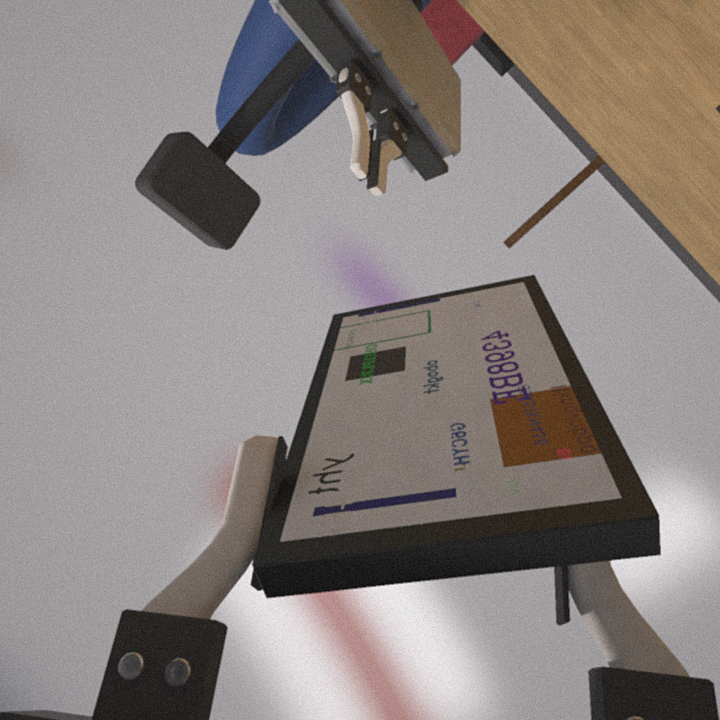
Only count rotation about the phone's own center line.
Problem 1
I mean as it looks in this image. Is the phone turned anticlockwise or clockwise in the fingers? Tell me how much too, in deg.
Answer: anticlockwise, 14.9°

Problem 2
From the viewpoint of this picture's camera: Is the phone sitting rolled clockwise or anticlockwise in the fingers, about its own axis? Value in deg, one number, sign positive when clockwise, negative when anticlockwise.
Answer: -14.9
